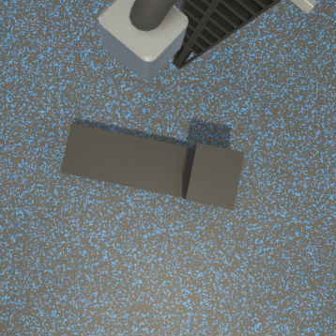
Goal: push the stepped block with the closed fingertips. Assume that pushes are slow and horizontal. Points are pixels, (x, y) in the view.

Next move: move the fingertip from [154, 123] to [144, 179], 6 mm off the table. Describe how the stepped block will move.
It slides, and turns counterclockwise by about 30° (seen from above).
